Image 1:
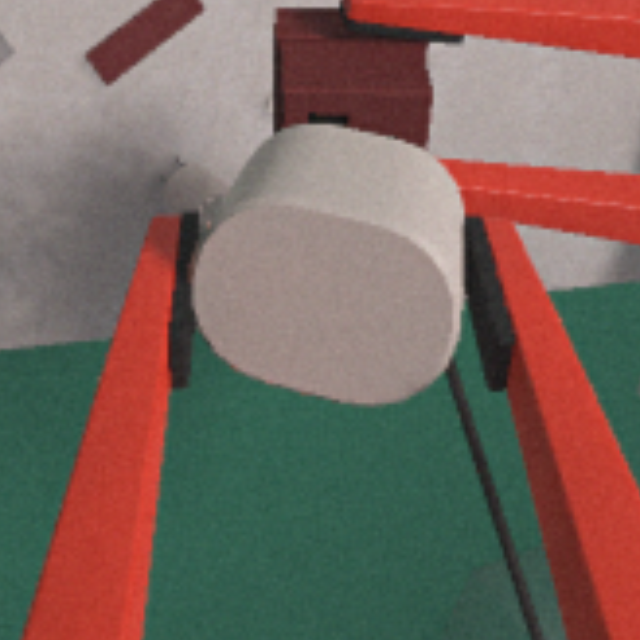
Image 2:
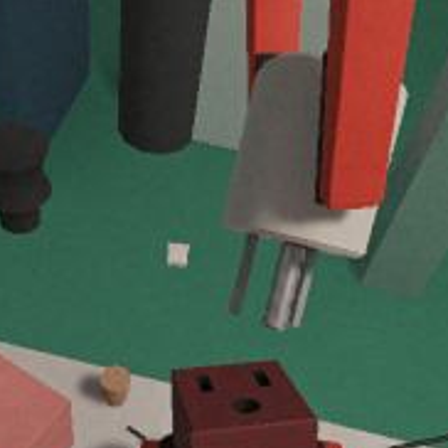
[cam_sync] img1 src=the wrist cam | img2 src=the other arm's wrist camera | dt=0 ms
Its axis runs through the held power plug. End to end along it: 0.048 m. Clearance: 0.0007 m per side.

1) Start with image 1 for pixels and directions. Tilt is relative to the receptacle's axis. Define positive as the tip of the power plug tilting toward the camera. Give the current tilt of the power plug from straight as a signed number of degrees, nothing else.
-18

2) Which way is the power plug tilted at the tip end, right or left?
Right

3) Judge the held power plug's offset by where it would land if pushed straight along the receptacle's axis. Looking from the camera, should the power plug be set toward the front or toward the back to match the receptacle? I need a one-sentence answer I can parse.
It should be set toward the back.

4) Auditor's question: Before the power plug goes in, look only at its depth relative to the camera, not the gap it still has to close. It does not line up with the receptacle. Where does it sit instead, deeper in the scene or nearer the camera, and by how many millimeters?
Nearer the camera, 5.8 mm

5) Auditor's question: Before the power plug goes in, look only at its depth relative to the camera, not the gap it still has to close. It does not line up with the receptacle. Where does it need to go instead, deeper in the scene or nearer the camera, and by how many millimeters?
Deeper in the scene, 5.8 mm

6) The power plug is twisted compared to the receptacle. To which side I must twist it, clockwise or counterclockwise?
Counterclockwise
